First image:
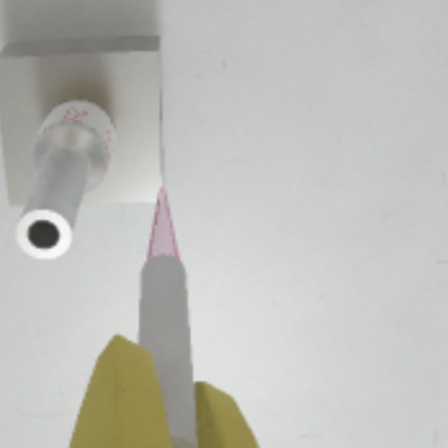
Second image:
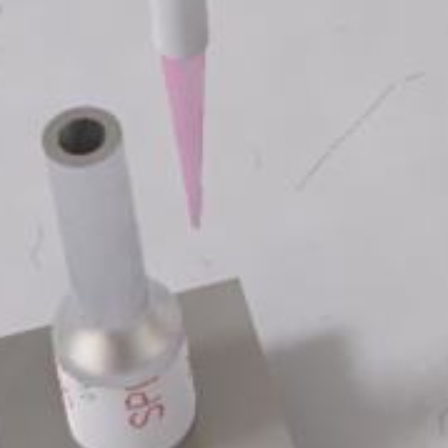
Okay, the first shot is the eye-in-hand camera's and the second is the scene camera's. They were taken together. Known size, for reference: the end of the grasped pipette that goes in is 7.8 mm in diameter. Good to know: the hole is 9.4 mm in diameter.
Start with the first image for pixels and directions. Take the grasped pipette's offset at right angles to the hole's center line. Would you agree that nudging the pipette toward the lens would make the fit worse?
Yes
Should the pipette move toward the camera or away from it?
away
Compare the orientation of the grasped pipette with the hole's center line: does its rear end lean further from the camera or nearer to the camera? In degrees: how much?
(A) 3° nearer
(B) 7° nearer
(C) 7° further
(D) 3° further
A
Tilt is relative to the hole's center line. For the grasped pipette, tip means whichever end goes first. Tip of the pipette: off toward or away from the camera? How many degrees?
Away, 3°
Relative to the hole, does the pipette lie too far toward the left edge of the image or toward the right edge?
It lies too far toward the right edge.
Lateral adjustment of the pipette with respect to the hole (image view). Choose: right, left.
Left
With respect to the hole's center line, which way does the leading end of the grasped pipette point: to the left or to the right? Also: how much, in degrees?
1° left
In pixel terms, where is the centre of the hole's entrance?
[43, 234]
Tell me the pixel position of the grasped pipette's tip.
[162, 190]
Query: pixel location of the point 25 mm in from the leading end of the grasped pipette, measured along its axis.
[162, 227]
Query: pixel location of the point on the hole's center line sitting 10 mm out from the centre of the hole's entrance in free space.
[38, 251]
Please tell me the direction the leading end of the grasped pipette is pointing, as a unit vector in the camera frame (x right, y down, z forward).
[-0.03, -0.58, 0.82]
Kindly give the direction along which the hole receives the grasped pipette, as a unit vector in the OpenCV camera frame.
[-0.01, -0.61, 0.79]
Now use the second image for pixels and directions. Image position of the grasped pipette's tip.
[196, 225]
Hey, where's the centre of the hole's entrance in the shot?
[81, 136]
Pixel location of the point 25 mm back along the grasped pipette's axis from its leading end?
[189, 133]
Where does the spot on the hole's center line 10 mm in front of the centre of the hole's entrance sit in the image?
[75, 101]
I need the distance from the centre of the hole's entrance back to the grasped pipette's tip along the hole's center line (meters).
0.006
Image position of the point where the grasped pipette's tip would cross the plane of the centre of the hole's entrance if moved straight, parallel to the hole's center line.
[199, 247]
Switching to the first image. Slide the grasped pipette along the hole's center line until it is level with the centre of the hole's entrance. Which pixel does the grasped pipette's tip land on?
[162, 181]
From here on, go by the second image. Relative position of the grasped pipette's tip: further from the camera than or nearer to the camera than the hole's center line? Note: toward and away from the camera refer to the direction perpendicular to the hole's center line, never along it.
nearer
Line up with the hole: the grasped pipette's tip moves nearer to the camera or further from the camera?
further
